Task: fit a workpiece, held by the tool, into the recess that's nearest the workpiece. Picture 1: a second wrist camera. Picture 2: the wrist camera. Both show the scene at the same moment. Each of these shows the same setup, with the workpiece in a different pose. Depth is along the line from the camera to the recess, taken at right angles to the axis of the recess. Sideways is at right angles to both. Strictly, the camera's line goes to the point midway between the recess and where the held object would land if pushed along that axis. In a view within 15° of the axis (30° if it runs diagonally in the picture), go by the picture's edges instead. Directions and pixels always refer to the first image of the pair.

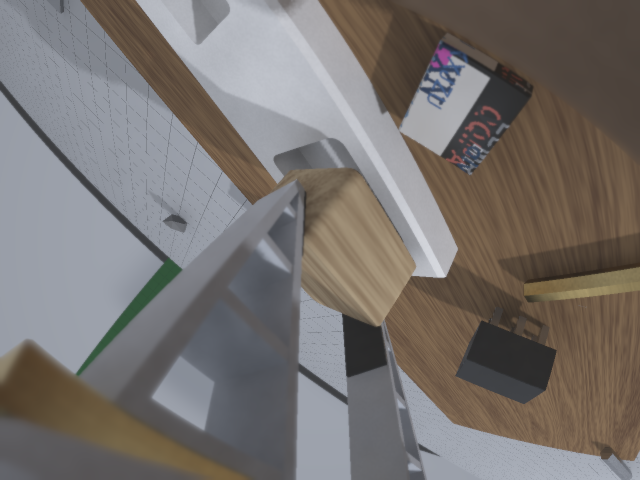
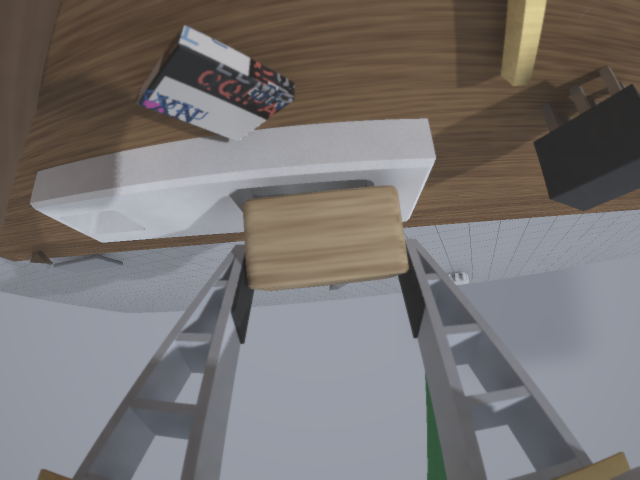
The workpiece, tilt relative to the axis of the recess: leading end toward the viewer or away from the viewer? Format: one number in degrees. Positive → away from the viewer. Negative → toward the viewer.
-7.7
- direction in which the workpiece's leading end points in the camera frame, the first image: [0.57, -0.75, 0.34]

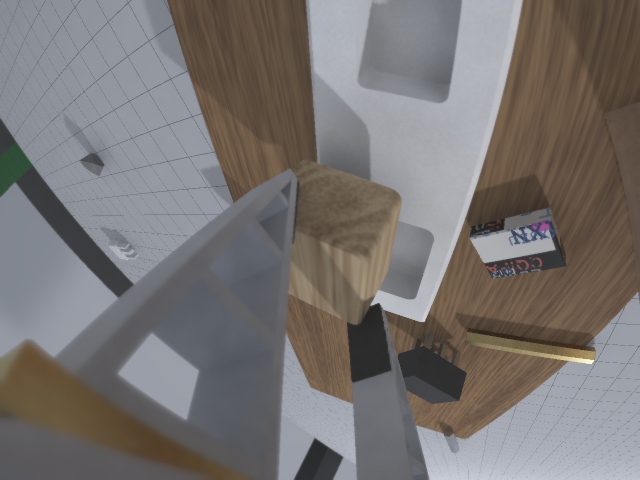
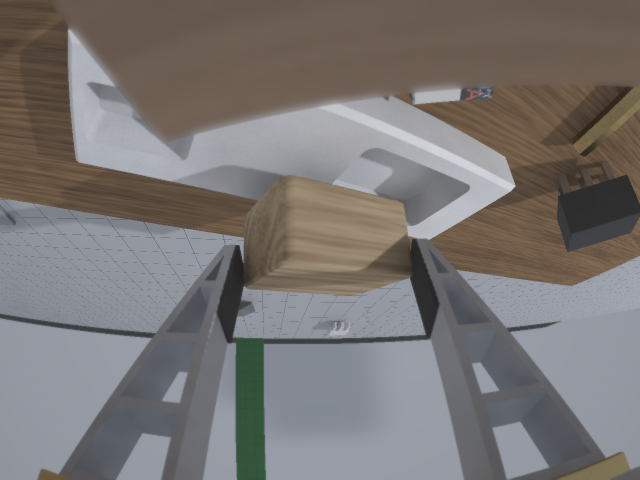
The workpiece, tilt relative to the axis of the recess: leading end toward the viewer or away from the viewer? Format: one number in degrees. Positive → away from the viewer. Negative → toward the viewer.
-4.8
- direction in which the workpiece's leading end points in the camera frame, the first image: [0.49, -0.73, 0.49]

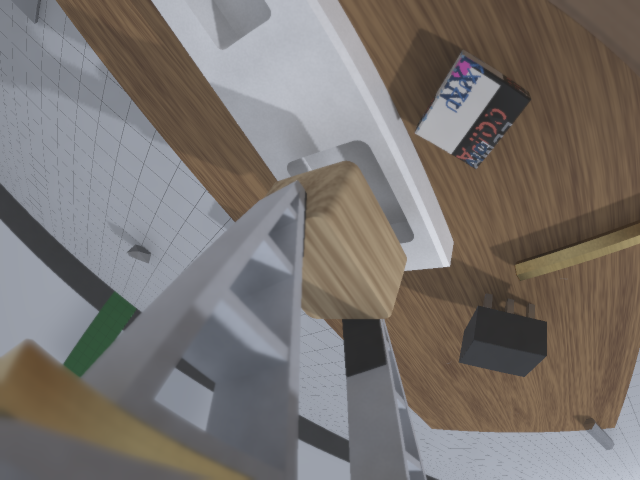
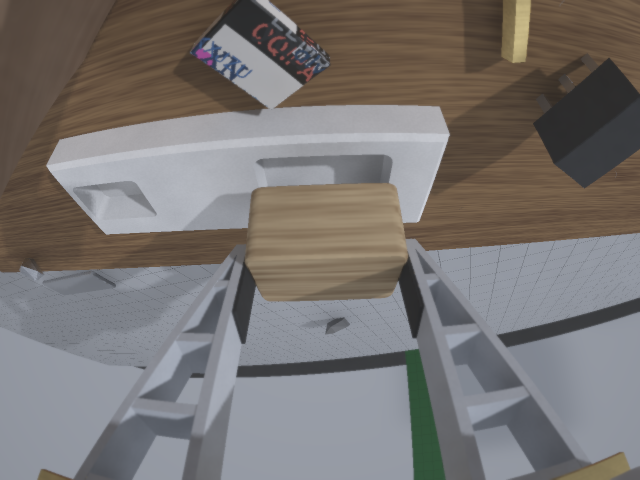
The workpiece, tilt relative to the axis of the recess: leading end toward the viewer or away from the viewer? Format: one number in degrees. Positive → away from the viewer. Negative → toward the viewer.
0.0
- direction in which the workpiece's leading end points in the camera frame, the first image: [0.36, -0.70, 0.62]

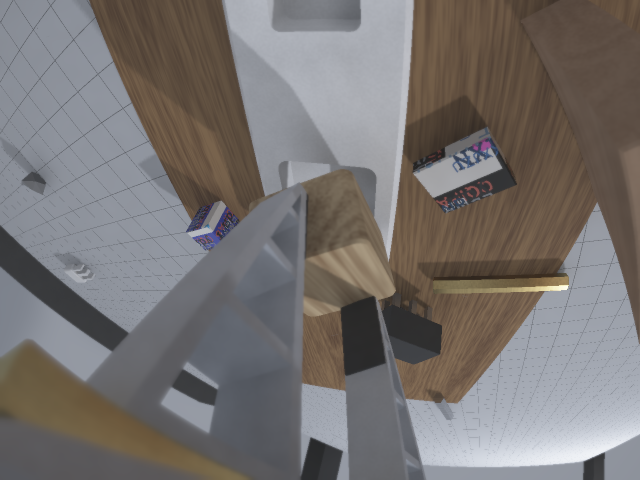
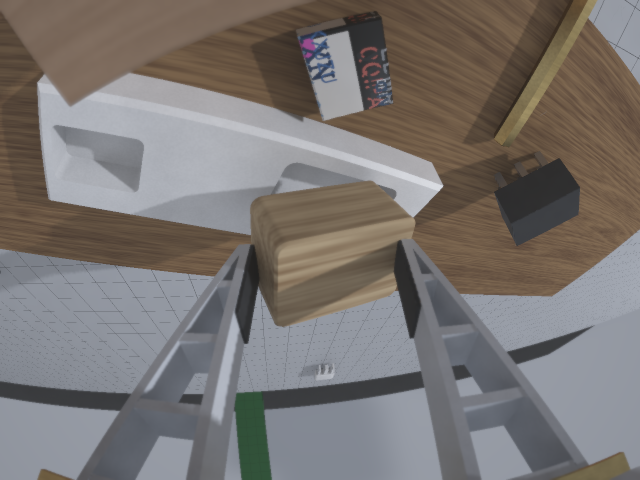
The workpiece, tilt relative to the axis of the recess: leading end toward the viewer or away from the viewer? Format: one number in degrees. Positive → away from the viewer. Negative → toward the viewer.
-3.7
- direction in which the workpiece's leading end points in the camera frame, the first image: [-0.13, -0.85, 0.52]

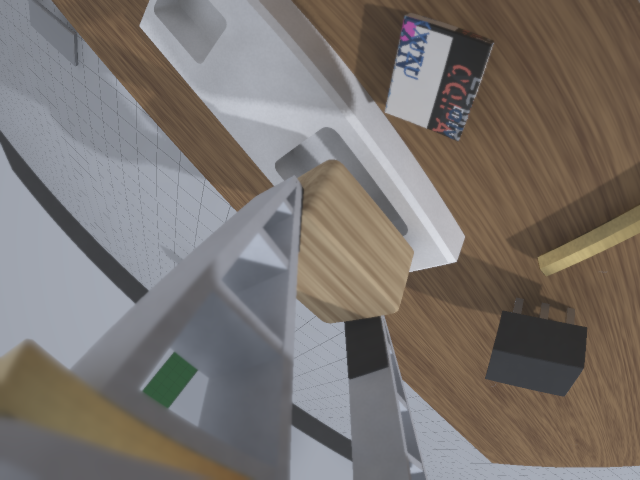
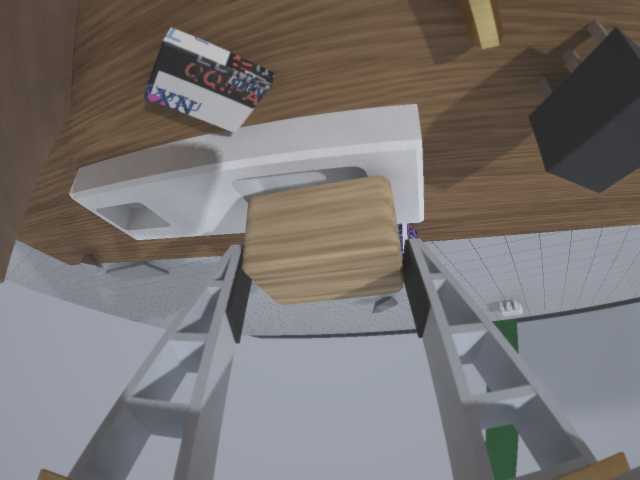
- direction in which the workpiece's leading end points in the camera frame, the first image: [0.36, -0.70, 0.62]

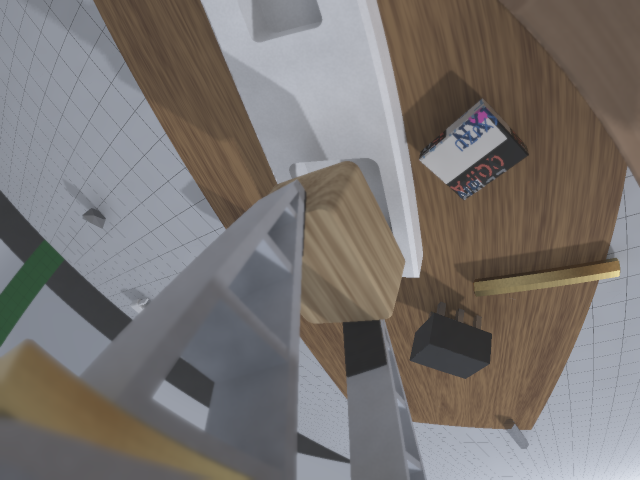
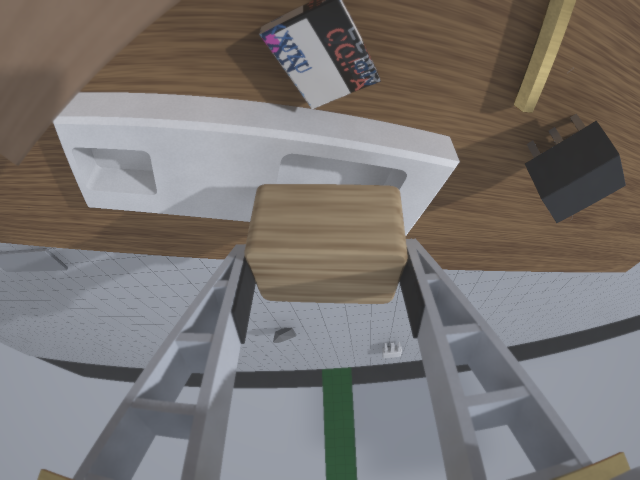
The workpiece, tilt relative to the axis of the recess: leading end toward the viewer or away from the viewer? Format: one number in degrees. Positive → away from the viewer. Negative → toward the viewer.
4.1
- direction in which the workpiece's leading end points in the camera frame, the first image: [0.33, -0.64, 0.69]
